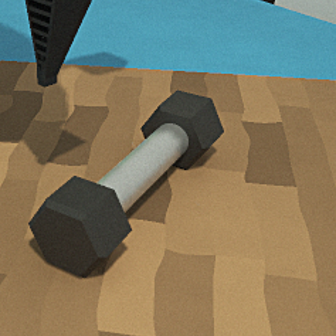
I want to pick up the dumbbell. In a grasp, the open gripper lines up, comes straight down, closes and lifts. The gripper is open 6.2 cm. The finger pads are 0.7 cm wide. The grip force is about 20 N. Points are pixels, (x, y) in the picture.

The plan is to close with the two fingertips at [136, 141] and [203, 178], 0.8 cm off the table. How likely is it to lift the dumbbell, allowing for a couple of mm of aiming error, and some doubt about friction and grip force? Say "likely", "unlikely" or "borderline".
borderline
